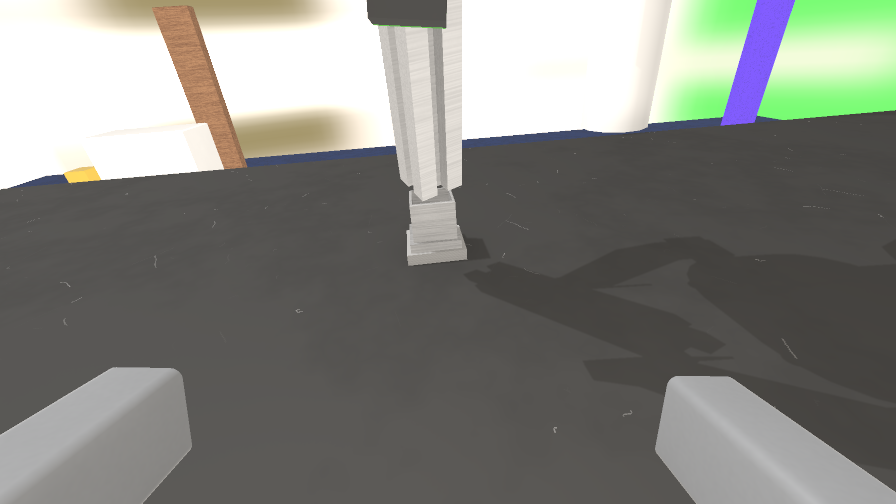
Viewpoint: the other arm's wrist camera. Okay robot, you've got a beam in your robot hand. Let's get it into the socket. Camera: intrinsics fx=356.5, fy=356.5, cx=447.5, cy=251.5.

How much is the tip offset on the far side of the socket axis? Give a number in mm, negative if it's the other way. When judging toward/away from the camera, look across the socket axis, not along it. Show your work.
Tip at (430, 181), socket at (430, 195)
Gap along the axis ≈ 15.3 mm
Pushed straight in, it lands at (433, 213)
Its miss has a component of 18.0 px nearer to the camera
Scale that way ≈ 0.73 px/mm
Offset = 18.0 / 0.73 = 24.7 mm
Final answer: -24.7

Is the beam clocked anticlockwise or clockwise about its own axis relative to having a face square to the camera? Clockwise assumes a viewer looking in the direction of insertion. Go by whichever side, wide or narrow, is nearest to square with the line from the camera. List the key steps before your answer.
Across its tip, its midline runs from (411, 189) to (449, 174)
Square to the camera, that would run from (408, 183) to (453, 180)
So it's rolled about 29° anticlockwise
Final answer: anticlockwise

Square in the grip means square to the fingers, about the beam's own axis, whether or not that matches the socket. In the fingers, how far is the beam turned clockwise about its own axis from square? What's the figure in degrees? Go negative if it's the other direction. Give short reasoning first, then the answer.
Across its tip, its midline runs from (411, 189) to (449, 174)
Square in the fingers, that would run from (408, 182) to (453, 181)
So it's rolled about 32° anticlockwise
Final answer: -32

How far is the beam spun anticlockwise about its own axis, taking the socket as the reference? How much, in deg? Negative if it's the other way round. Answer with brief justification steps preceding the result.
Across its tip, its midline runs from (411, 189) to (449, 174)
Matched to the socket, that would run from (408, 184) to (452, 179)
So it's rolled about 26° anticlockwise
Final answer: 26

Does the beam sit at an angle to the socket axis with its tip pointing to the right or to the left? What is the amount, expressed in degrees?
1° left

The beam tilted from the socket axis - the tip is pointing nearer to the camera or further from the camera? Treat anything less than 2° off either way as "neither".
further

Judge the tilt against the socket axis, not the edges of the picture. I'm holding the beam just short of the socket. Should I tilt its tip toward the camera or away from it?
Toward the camera.
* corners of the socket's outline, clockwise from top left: (411, 191), (447, 187), (452, 200), (411, 204)
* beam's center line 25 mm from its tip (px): (426, 129)
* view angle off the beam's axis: 55°
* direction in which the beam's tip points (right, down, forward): [0.03, 0.69, 0.72]
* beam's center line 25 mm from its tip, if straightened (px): (425, 123)
